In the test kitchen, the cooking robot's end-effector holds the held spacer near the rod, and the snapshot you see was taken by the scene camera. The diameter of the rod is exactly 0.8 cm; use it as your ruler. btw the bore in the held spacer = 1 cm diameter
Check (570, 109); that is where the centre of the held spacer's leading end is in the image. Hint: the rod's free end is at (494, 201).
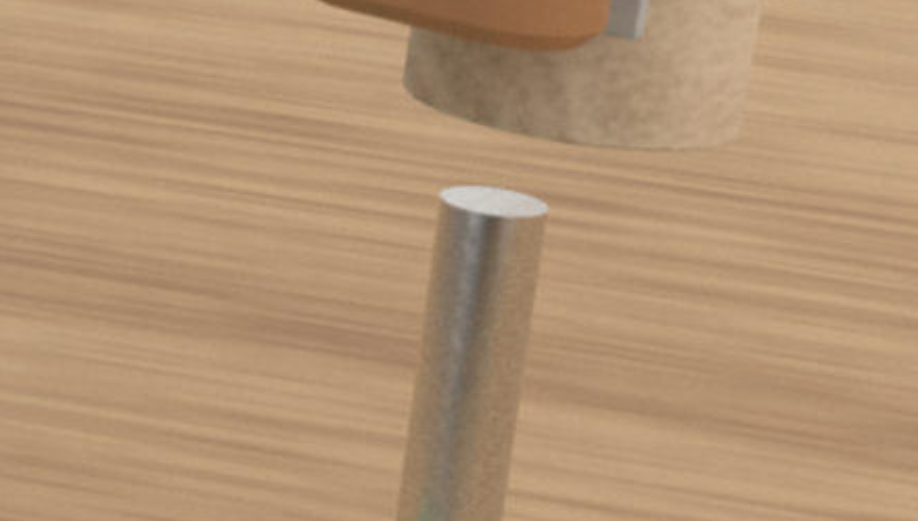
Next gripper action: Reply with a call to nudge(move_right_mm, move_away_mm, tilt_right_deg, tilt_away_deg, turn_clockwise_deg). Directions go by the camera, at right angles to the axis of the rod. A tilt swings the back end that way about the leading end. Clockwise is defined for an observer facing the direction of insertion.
nudge(-4.5, 2.9, -1, -1, 0)
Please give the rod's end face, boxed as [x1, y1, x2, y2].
[440, 186, 548, 216]
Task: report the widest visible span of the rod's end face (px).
109 px
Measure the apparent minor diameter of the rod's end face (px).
27 px
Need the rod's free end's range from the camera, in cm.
28.1 cm
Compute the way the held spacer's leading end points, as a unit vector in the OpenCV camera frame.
[-0.13, 0.95, 0.29]
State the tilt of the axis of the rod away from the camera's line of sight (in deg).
76°
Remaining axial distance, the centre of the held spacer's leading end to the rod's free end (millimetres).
8.3 mm
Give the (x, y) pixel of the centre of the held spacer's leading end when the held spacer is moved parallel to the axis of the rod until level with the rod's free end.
(554, 219)
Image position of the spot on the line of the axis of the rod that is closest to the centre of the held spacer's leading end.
(509, 91)
